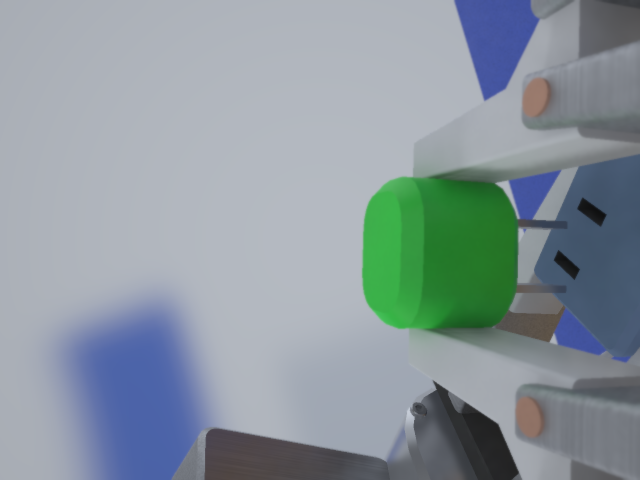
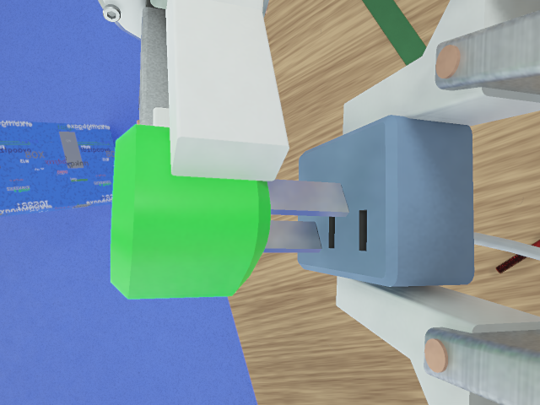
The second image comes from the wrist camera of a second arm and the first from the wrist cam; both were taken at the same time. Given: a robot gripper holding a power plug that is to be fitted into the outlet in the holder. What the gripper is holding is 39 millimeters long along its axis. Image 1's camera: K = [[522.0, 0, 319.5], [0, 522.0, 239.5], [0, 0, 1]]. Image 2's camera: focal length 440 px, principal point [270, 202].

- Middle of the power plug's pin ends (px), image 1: [557, 256]
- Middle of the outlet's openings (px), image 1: [578, 238]
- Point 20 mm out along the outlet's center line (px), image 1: [493, 235]
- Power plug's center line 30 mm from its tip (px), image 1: [422, 253]
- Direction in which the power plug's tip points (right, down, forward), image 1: [0.96, 0.03, 0.26]
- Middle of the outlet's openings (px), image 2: [346, 230]
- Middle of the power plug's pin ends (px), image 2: [330, 219]
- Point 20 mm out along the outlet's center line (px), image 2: [249, 228]
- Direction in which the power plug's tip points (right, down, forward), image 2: [0.95, 0.04, 0.32]
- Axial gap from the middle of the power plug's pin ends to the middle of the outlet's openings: 5.0 mm
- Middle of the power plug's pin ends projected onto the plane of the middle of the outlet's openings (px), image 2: [354, 220]
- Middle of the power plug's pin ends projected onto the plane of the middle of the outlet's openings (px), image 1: [577, 257]
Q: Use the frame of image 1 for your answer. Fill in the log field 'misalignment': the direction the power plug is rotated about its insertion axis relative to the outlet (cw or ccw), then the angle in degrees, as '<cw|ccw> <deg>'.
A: ccw 31.7
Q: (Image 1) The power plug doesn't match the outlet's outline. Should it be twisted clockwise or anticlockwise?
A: clockwise
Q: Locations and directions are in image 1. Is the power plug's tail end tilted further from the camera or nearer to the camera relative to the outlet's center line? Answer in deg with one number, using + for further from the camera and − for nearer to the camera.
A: 0.0
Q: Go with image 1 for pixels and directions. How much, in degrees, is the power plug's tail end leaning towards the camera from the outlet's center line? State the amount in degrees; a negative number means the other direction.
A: 0.0
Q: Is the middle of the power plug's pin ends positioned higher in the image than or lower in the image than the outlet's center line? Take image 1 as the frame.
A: Lower
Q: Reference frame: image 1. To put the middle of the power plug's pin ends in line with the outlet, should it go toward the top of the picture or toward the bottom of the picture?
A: Up
